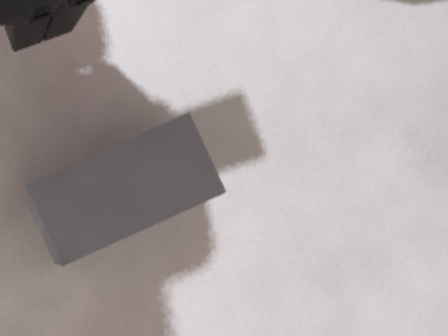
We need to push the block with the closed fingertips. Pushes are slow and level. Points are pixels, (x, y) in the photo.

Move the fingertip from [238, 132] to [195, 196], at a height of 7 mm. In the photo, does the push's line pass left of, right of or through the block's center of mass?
Right of it

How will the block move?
It slides, and turns clockwise by about 15° (seen from above).
